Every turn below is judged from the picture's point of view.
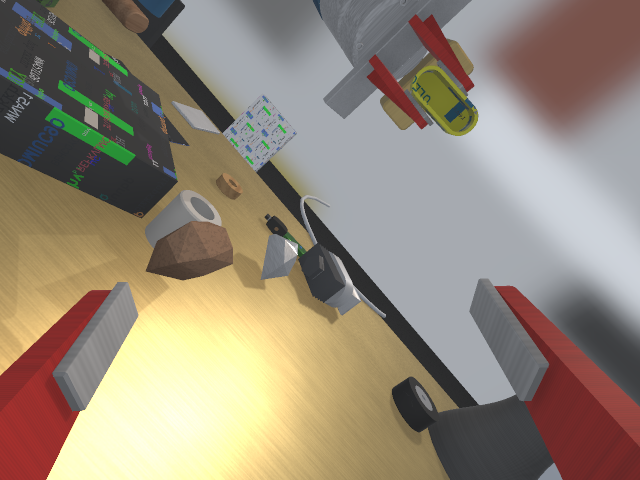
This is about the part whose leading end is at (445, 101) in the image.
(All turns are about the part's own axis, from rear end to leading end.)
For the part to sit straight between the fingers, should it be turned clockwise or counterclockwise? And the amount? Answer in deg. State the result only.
4 deg clockwise
